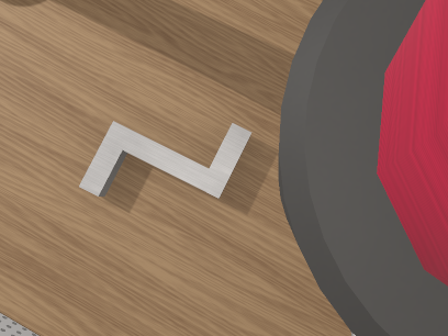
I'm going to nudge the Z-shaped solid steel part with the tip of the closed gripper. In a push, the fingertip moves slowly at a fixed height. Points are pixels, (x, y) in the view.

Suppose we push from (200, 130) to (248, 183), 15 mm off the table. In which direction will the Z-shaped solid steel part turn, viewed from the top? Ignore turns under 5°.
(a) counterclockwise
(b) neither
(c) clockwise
c
